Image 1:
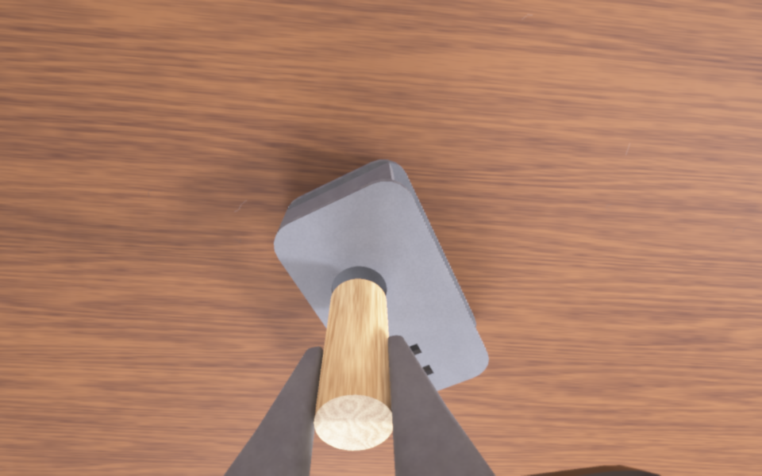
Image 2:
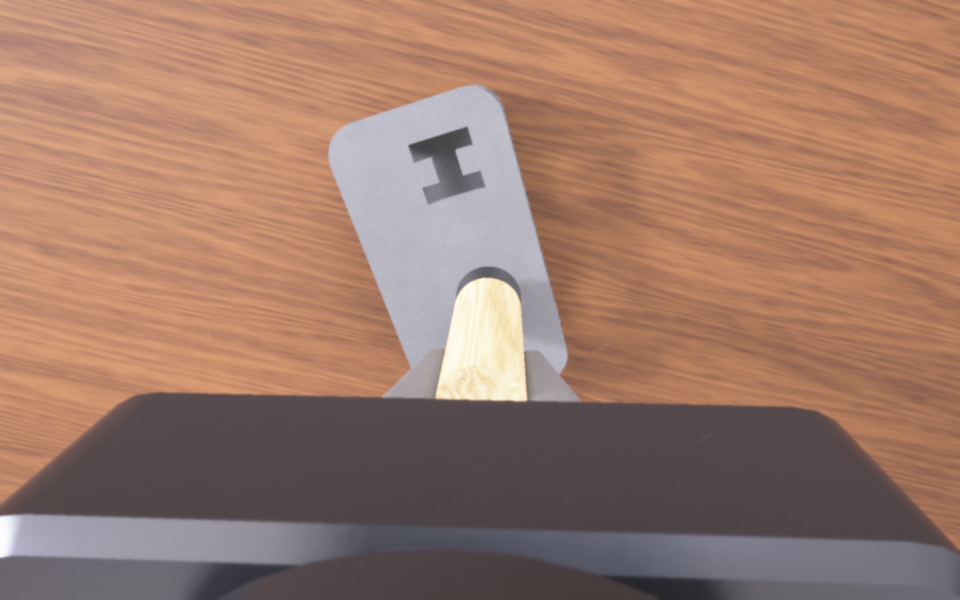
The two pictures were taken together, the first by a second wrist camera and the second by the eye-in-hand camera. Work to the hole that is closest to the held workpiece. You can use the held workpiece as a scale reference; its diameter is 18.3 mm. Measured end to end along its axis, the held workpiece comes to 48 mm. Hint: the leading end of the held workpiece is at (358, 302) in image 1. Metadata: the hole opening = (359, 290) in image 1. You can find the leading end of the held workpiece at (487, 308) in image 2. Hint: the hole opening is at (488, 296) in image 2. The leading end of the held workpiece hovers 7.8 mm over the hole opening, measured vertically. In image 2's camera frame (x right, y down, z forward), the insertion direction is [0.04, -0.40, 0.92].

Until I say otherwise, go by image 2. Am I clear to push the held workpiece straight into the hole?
Yes. It's lined up and straight, so push it straight in.
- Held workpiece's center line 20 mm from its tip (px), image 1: (357, 343)
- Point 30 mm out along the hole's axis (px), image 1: (357, 349)
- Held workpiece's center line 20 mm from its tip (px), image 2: (485, 341)
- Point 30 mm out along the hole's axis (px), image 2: (485, 344)
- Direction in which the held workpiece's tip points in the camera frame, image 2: [0.04, -0.40, 0.92]
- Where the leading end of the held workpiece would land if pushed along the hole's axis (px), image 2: (488, 298)
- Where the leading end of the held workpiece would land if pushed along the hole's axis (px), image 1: (358, 289)
